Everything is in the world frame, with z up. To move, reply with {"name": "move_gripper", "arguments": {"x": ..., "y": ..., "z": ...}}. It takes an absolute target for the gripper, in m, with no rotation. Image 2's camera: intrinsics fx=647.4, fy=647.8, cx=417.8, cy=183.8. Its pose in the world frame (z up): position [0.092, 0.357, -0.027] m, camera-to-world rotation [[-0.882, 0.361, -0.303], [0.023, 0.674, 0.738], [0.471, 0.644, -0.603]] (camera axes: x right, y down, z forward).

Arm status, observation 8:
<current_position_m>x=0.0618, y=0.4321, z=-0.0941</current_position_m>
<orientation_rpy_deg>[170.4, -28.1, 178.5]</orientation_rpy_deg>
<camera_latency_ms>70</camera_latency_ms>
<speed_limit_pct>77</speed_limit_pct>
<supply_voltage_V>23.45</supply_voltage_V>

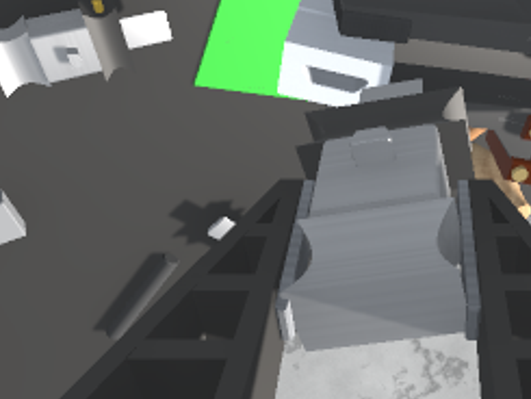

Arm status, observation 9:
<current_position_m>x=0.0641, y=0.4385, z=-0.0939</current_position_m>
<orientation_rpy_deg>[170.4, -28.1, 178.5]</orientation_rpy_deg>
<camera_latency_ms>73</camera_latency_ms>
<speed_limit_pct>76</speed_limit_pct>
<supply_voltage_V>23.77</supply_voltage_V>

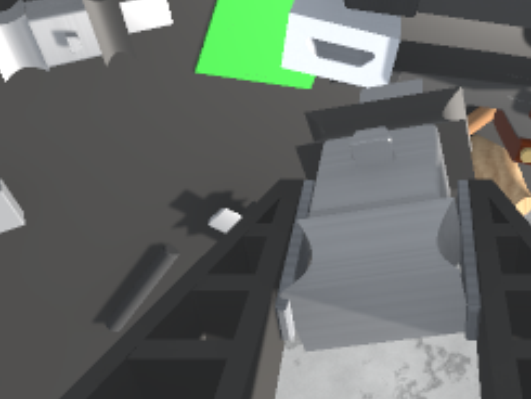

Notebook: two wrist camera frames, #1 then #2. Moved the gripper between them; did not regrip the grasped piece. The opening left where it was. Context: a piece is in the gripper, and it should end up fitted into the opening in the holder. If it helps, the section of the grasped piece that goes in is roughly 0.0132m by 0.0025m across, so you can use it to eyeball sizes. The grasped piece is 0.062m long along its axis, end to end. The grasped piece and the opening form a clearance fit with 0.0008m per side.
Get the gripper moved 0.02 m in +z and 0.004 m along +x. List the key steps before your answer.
Now at x=0.0641, y=0.4385, z=-0.0939
Move by x=0.0040, y=0.0000, z=0.0200
x: 0.0641 + 0.0040 = 0.0681
y: 0.4385 + 0.0000 = 0.4385
z: -0.0939 + 0.0200 = -0.0739
Final answer: {"name": "move_gripper", "arguments": {"x": 0.0681, "y": 0.4385, "z": -0.0739}}
